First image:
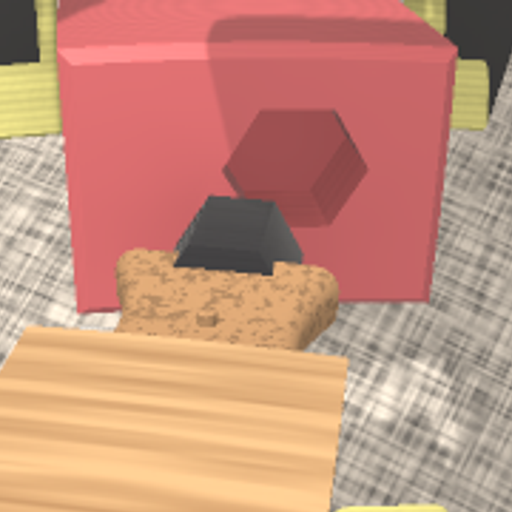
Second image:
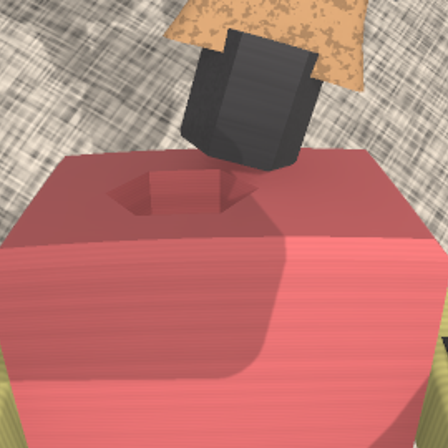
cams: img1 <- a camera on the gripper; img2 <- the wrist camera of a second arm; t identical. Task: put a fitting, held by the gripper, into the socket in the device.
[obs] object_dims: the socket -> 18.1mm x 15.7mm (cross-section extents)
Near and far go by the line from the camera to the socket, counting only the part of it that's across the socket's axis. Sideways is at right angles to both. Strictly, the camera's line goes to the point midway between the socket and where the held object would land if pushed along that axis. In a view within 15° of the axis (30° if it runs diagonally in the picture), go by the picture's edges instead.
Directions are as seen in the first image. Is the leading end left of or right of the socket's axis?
left
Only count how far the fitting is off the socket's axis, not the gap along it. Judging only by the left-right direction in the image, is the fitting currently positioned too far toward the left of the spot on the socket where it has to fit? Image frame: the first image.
Yes
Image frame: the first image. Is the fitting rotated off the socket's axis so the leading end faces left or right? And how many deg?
15 deg right
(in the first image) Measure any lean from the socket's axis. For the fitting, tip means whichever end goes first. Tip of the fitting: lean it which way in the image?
Left
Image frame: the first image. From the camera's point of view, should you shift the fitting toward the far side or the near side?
The near side
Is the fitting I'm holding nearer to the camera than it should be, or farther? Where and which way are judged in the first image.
It's farther than it should be.
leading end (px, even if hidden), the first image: (241, 245)
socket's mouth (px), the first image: (296, 169)
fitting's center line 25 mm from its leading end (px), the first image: (207, 344)
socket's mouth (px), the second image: (181, 190)
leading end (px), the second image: (237, 150)
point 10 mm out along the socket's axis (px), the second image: (178, 107)
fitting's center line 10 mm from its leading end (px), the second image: (259, 77)
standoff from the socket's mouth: 2.2 mm
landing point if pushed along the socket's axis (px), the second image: (237, 166)
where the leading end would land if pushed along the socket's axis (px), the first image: (238, 238)
